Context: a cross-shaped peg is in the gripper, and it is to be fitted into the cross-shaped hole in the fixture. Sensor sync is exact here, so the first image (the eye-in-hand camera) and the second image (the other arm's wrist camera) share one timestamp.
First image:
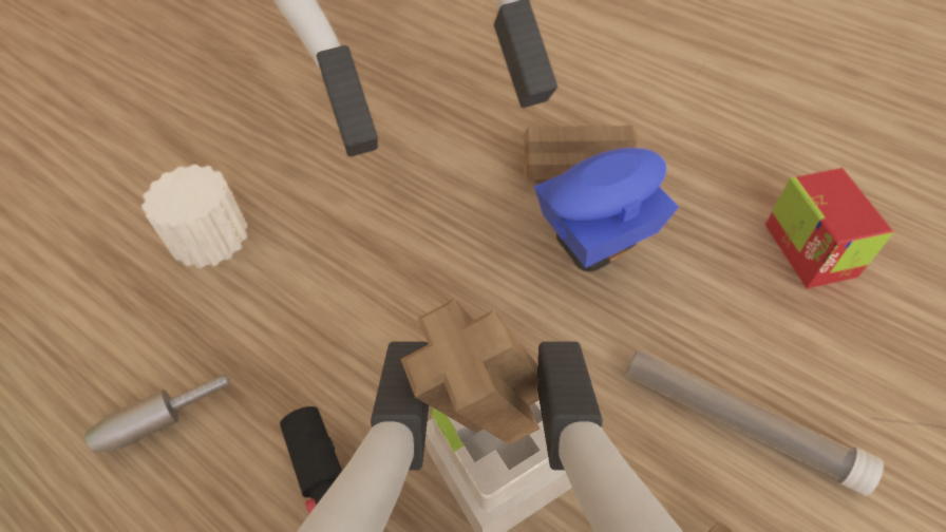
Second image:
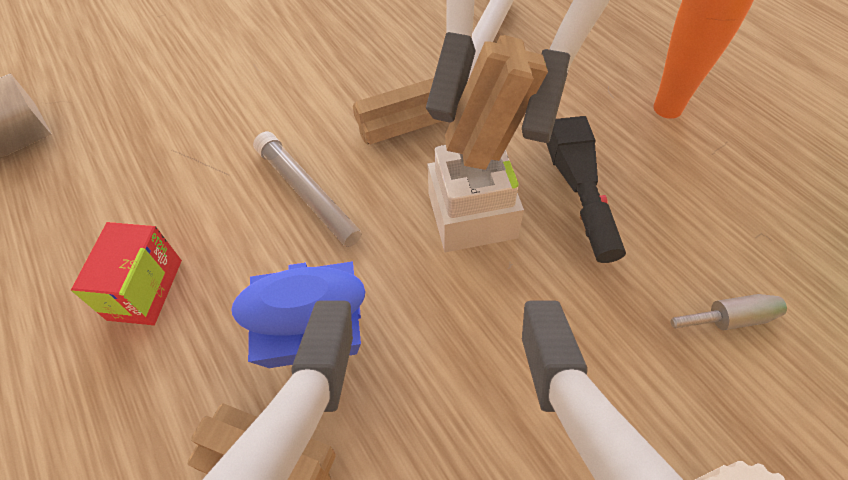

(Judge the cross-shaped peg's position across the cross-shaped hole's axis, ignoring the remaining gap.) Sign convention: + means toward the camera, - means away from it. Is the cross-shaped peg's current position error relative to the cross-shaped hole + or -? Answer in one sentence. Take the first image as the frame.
The error is -.
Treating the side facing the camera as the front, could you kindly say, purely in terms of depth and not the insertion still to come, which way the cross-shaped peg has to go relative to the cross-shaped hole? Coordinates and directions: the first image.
Toward the front
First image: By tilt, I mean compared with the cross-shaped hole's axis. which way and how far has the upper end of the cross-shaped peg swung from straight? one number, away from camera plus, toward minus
-12°
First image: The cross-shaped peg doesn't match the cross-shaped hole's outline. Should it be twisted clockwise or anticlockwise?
anticlockwise
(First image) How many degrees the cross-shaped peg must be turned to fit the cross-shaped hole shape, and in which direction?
10° counterclockwise
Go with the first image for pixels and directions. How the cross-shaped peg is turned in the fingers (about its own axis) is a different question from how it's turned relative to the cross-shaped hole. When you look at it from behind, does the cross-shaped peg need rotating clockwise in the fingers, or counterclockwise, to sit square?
clockwise
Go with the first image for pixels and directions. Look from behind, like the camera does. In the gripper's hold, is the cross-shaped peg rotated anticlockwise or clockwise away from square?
It's rotated anticlockwise by 23 degrees.
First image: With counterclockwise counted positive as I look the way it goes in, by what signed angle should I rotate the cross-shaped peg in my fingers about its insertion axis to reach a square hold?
-23°
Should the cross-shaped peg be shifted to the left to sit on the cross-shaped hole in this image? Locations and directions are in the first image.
Yes
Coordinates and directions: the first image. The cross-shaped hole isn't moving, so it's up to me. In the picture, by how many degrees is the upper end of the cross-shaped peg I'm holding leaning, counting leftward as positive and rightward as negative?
15°
